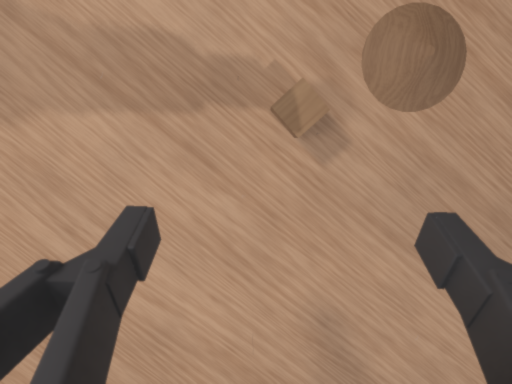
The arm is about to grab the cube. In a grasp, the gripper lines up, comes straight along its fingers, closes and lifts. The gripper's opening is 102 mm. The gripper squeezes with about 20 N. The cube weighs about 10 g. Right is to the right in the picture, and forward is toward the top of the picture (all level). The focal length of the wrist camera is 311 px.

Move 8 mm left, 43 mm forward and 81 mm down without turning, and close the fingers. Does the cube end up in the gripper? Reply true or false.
false

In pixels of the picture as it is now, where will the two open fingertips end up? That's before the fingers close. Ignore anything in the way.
(185, 121) and (349, 123)

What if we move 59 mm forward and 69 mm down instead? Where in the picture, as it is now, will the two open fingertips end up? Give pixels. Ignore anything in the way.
(192, 92) and (369, 94)

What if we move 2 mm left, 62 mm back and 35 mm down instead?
(181, 317) and (372, 322)

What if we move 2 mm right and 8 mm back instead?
(165, 243) and (424, 249)
